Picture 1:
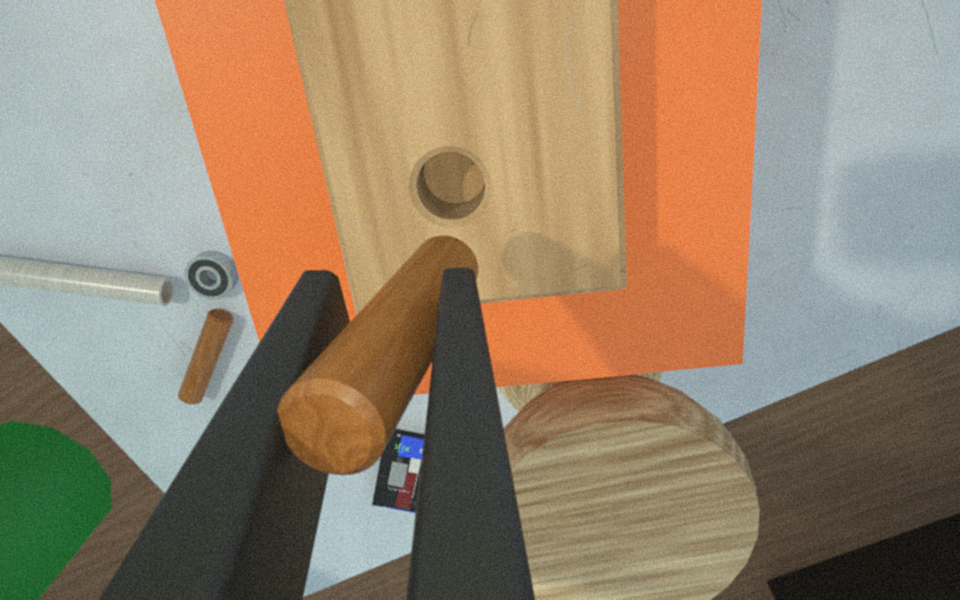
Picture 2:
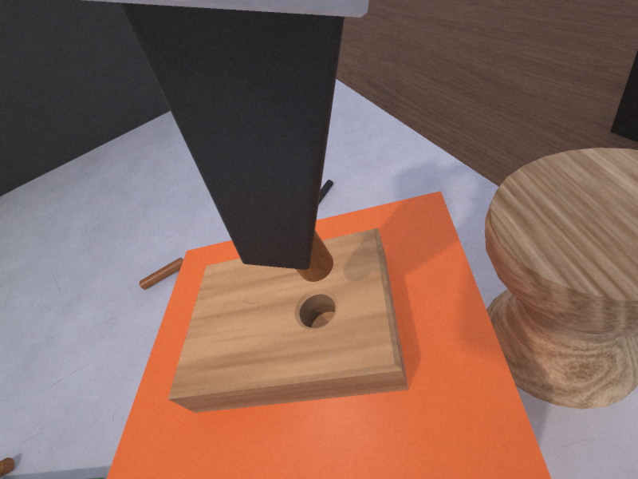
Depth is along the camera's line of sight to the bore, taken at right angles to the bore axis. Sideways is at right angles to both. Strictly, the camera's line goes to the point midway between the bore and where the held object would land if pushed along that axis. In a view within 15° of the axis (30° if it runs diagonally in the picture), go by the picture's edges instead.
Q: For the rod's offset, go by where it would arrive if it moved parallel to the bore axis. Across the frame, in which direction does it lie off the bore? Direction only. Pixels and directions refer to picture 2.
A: right
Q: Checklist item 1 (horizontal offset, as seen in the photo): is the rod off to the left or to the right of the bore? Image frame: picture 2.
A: Right
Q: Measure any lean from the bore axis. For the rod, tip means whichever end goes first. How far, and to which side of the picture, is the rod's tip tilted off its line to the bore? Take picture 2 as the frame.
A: 5° to the right
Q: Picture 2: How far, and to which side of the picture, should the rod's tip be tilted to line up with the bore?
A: 5° to the left
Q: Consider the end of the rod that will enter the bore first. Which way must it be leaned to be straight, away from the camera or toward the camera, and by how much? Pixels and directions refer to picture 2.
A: Toward the camera, 7°
